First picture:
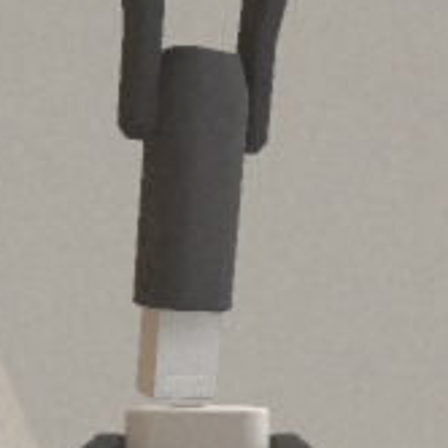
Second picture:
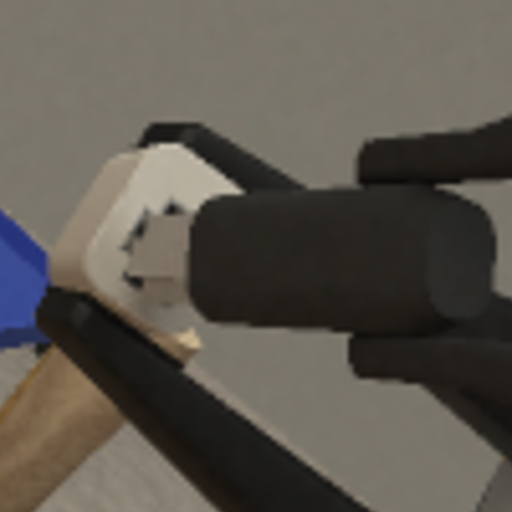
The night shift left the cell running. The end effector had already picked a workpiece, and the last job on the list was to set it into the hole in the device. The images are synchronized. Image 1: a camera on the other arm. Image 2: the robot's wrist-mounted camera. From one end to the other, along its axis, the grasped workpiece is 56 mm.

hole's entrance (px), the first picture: (185, 407)
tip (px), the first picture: (175, 395)
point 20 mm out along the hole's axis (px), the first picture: (185, 289)
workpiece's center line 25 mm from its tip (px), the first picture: (186, 247)
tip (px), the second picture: (163, 260)
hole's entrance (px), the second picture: (169, 253)
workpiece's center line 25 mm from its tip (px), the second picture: (277, 260)
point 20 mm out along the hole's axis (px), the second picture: (233, 248)
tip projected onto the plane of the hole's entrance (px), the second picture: (157, 260)
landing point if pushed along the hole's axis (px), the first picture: (175, 407)
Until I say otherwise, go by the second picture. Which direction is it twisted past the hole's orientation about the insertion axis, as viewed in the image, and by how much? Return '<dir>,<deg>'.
counterclockwise,30
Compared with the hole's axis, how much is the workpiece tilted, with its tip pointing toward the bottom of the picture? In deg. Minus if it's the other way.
-2
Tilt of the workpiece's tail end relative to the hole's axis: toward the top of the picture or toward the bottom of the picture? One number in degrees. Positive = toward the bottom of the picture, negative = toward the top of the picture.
+2
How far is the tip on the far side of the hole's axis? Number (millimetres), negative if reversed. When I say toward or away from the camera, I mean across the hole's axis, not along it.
-1.9
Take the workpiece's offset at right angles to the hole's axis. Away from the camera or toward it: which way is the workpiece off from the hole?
toward
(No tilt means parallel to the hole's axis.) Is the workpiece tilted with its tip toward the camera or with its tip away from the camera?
It's tilted 10° with its tip toward the camera.
